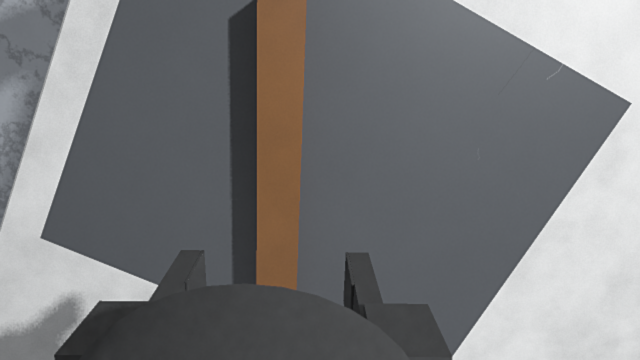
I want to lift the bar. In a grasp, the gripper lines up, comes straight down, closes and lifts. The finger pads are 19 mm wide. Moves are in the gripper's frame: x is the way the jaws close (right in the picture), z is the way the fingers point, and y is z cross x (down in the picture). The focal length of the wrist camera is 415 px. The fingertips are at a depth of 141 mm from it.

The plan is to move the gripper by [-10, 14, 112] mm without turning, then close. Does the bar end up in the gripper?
No.

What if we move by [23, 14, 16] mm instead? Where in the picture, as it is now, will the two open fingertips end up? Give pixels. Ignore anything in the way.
[277, 286] and [398, 287]

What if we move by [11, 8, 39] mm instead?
[254, 244] and [362, 246]

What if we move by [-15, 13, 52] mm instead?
[202, 241] and [303, 242]

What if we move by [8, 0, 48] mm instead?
[248, 220] and [353, 222]

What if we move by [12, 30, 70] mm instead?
[263, 256] and [353, 257]

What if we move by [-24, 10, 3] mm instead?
[140, 294] and [274, 295]

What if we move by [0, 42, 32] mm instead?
[228, 321] and [334, 321]

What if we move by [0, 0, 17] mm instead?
[216, 251] and [340, 252]
